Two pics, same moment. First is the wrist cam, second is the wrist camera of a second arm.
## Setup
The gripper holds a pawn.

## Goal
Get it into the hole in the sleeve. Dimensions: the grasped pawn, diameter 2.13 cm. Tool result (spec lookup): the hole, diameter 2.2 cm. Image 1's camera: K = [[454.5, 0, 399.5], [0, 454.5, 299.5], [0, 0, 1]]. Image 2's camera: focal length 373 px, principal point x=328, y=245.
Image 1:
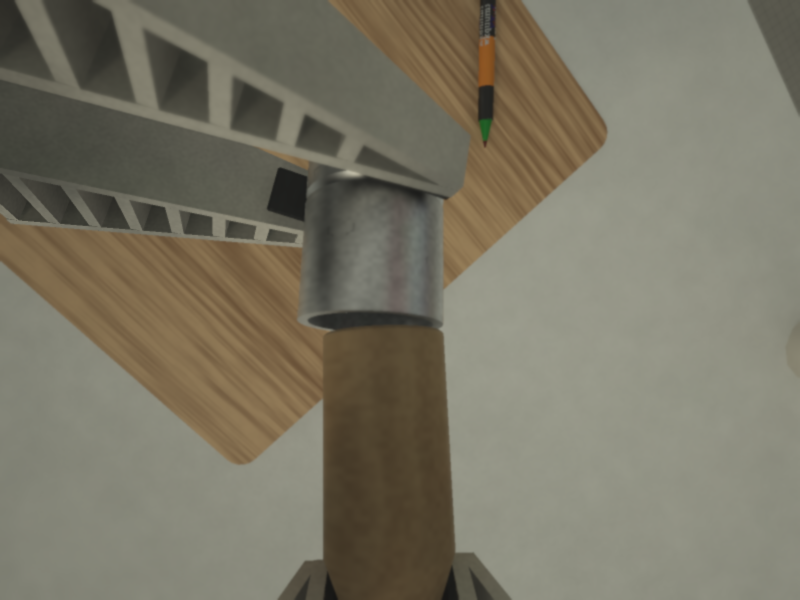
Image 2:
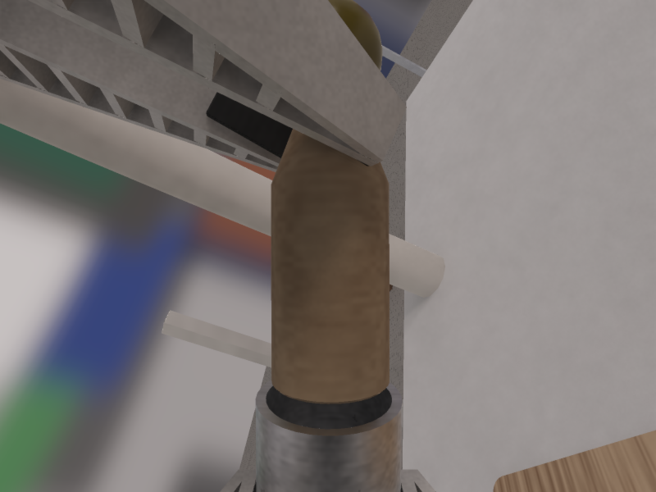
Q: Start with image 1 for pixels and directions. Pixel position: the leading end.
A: x=383, y=333

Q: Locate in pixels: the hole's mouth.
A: x=370, y=324

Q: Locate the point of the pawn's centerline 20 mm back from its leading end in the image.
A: x=386, y=451

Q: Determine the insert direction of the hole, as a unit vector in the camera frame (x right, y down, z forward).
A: [0.02, -0.98, 0.22]

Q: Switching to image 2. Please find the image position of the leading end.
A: x=330, y=380

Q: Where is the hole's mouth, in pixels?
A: x=328, y=394

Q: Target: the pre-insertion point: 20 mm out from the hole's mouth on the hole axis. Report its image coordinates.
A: x=329, y=282

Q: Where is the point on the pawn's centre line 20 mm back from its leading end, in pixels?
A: x=330, y=270

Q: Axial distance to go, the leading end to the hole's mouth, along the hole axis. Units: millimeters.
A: 1.5 mm

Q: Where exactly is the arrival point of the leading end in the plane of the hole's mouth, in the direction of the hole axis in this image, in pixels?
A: x=330, y=388

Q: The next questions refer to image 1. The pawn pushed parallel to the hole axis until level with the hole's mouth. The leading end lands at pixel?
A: x=383, y=325

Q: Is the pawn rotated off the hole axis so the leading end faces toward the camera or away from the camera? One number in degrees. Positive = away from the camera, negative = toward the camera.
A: -0.6

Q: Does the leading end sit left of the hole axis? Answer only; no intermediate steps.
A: no

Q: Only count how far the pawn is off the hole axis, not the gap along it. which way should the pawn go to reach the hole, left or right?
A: left

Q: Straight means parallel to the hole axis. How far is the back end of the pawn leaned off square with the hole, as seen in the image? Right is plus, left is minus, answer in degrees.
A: 3.4°

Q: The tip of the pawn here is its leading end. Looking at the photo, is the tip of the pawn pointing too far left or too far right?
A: It's pointing too far left.

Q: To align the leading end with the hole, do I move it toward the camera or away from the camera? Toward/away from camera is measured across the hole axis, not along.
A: toward

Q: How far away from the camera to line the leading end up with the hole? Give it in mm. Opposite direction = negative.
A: -1.1
